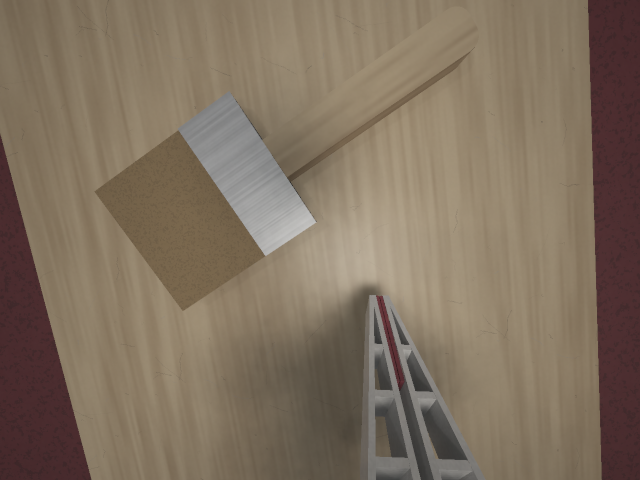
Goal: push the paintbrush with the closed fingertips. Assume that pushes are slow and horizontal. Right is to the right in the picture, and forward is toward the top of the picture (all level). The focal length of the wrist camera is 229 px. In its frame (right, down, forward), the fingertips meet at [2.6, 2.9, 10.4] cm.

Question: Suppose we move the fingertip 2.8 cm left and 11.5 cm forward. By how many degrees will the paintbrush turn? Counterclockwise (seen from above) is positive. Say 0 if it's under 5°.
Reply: 30
